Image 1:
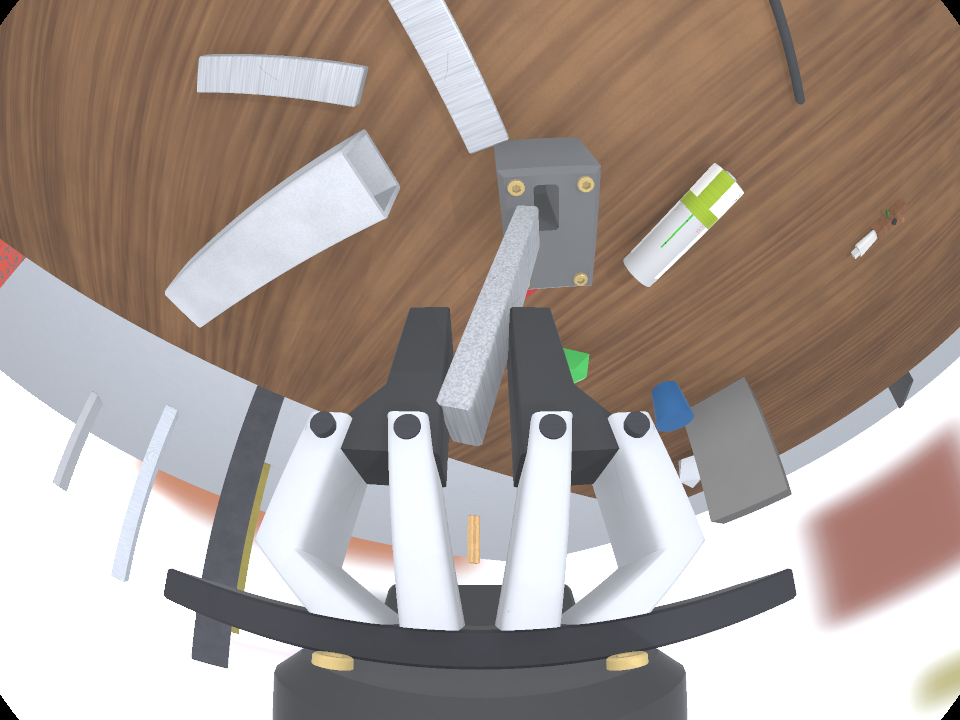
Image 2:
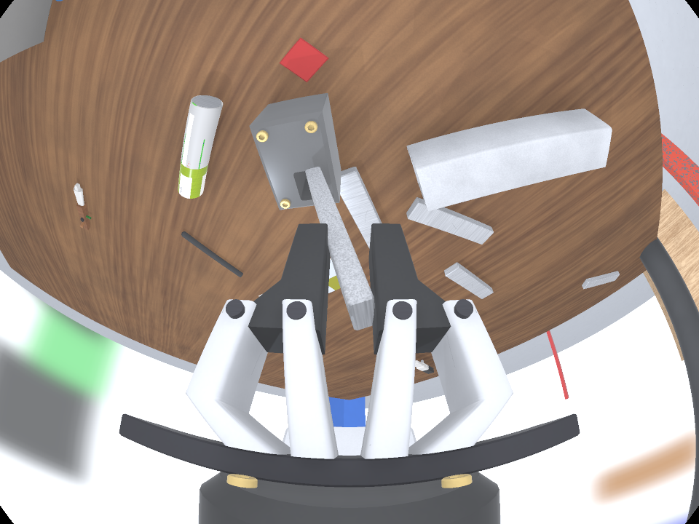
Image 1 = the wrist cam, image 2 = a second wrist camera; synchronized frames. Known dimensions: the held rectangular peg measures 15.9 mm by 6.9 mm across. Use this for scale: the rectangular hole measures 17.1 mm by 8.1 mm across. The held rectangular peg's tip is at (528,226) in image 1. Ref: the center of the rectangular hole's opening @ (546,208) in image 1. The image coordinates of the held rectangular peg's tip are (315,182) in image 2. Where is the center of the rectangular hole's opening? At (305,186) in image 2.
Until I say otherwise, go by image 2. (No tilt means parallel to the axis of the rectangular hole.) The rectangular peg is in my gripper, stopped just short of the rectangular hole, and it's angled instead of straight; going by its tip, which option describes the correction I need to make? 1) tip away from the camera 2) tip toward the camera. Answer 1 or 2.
2
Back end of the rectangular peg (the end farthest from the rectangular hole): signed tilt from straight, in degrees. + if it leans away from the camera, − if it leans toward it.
-7°
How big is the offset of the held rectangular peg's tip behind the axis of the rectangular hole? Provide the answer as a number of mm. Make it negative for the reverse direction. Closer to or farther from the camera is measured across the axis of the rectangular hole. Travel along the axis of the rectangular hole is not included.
-6
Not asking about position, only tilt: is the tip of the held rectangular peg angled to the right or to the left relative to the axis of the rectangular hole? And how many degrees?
14° left
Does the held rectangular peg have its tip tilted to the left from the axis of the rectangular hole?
Yes
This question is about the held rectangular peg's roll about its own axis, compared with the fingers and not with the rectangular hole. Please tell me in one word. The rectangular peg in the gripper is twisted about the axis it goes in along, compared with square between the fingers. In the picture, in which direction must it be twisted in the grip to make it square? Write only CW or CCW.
CW
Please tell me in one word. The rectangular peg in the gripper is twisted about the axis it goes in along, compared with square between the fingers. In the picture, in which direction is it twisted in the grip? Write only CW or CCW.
CCW
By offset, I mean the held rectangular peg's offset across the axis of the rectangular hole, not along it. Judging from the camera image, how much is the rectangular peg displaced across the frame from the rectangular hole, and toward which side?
5 mm toward the right
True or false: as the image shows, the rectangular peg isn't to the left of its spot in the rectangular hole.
True
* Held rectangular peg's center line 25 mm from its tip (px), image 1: (512,272)
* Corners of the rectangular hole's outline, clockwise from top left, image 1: (533,185), (558,184), (559,229), (535,231)
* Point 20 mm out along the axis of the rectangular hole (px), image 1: (557,239)
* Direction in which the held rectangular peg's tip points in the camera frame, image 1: [0.27, -0.77, 0.58]
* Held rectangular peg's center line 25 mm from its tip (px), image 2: (326,212)
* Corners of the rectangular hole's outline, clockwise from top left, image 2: (292,172), (309,170), (316,199), (301,201)
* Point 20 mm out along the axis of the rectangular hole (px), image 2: (299,212)
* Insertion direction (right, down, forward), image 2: [0.00, -0.77, 0.64]
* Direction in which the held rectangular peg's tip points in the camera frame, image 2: [-0.27, -0.71, 0.65]
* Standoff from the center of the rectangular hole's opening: 4 mm
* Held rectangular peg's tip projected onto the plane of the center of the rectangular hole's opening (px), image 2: (316,177)
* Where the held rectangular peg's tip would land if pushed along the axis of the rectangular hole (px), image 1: (527,220)
